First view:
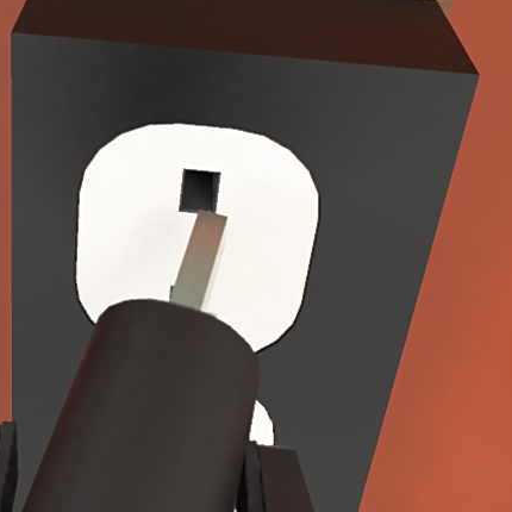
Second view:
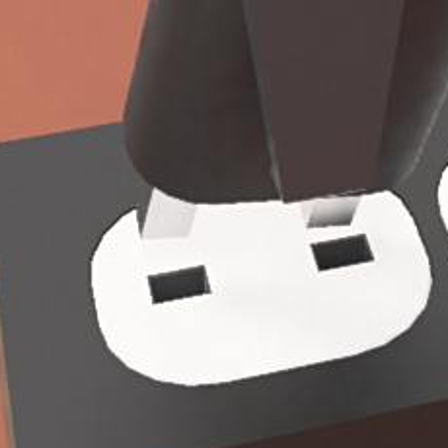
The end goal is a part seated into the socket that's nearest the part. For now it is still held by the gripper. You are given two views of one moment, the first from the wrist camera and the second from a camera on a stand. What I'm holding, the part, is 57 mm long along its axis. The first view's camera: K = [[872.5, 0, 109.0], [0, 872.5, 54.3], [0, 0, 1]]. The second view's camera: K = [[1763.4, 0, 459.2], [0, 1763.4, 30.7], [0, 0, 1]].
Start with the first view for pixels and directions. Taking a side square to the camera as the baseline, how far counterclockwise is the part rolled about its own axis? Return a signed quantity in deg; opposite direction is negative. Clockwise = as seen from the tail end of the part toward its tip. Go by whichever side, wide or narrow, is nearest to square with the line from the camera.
+7
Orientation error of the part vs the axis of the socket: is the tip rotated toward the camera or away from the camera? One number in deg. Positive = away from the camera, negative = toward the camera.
-11
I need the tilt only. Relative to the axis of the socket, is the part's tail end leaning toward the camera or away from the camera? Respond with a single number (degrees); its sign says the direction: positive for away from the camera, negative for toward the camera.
+11
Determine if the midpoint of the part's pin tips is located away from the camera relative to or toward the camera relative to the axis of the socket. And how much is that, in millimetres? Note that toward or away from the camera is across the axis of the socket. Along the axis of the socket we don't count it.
toward, 1 mm
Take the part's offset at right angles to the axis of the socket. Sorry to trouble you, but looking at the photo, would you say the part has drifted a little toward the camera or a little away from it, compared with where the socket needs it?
toward
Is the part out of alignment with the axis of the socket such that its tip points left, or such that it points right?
right
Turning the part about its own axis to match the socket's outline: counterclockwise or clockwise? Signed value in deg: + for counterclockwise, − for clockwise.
-1
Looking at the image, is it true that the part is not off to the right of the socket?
No
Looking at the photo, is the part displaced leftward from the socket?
No
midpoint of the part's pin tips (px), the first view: [208, 275]
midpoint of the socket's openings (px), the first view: [192, 251]
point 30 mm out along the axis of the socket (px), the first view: [187, 413]
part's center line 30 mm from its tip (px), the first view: [149, 475]
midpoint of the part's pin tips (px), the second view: [244, 222]
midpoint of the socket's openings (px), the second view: [261, 268]
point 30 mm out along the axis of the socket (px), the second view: [248, 96]
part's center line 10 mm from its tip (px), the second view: [259, 176]
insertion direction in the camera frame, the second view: [-0.02, 0.78, 0.62]
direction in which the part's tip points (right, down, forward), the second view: [-0.28, 0.66, 0.70]
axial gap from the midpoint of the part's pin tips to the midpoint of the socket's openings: 7 mm
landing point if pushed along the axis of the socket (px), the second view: [247, 258]
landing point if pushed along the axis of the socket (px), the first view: [208, 245]
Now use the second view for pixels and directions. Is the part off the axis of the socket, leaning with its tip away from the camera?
yes
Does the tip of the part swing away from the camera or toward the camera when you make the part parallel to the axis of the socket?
toward
